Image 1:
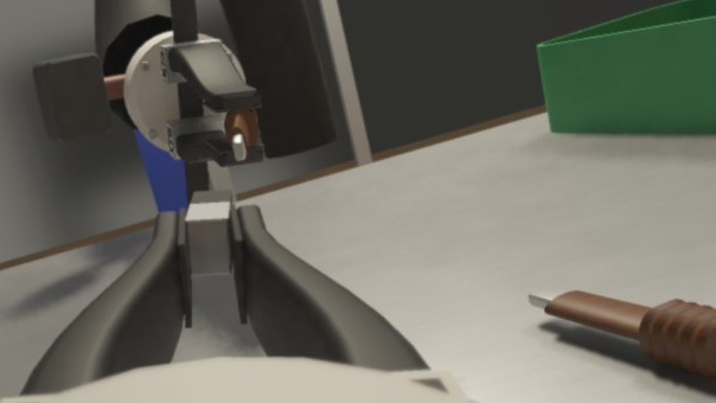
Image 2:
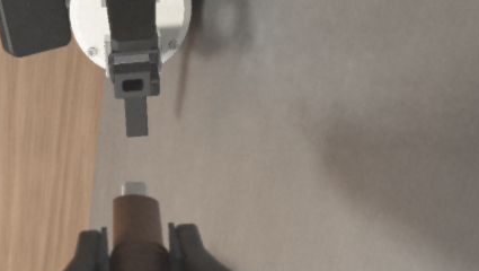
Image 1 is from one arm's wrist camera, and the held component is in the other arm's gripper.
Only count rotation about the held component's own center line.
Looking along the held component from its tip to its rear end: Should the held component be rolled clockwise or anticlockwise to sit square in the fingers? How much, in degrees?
9° clockwise
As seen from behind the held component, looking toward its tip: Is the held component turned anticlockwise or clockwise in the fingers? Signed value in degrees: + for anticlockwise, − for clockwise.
-9
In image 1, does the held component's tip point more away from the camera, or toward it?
toward
